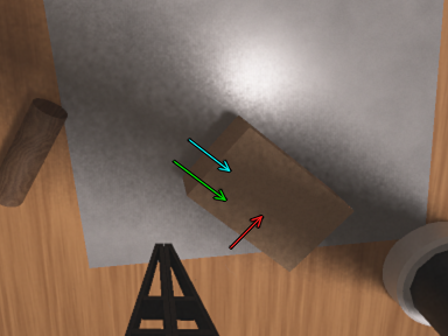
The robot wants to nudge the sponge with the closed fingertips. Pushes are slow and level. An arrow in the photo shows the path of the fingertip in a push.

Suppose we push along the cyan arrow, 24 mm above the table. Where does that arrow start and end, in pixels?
From (189, 140) to (229, 170)

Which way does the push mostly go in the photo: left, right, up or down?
right

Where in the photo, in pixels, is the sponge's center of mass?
(264, 193)

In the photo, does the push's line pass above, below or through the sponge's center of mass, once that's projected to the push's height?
Through it

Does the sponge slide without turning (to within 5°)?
Yes.
